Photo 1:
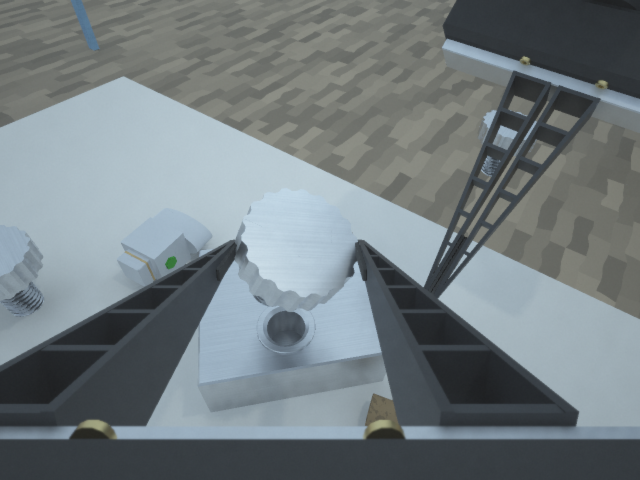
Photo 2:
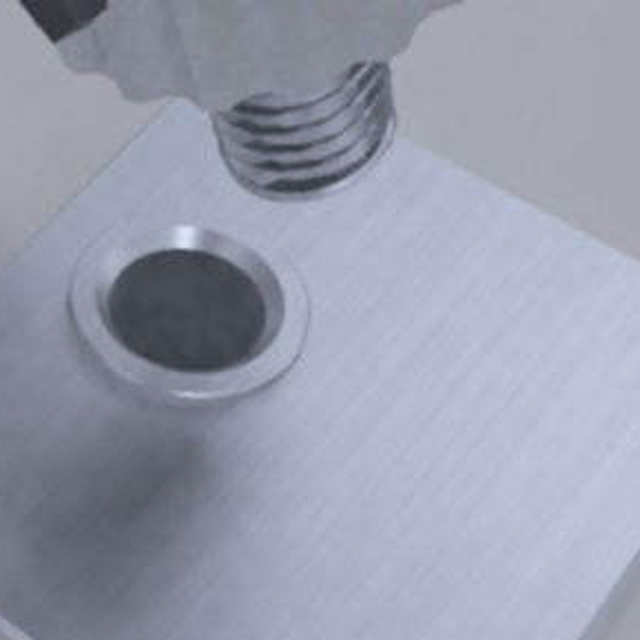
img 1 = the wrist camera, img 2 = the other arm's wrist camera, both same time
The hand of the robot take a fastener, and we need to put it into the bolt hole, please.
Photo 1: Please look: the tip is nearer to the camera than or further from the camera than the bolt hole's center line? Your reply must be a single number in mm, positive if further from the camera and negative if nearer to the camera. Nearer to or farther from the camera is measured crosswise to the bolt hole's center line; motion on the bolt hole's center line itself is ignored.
5.8
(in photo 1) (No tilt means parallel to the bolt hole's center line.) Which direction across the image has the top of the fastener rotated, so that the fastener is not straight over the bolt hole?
Right
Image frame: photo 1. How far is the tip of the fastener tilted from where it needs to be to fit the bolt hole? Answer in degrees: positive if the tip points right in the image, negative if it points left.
-17.4°
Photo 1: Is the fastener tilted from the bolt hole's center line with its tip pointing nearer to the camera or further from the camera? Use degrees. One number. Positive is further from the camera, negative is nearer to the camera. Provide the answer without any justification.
13.3
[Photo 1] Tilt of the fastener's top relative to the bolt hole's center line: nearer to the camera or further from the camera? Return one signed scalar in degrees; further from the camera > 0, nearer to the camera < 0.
-13.3
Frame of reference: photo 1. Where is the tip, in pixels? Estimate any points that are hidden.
x=269, y=288
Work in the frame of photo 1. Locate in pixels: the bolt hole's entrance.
x=286, y=325
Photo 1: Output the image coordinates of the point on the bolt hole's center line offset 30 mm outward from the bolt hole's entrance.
x=284, y=293
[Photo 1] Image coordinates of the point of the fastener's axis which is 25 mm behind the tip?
x=284, y=266
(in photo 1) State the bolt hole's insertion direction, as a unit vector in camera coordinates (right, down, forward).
[-0.04, 0.67, 0.74]
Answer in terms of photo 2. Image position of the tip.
x=307, y=136
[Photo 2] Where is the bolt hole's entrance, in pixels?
x=189, y=298
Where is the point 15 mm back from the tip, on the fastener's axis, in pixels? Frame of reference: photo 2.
x=289, y=47
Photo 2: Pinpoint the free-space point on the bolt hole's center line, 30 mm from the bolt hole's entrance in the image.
x=236, y=124
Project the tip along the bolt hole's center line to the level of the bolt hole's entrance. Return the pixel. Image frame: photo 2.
x=257, y=291
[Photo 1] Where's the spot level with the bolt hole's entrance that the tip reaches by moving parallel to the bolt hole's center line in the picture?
x=272, y=317
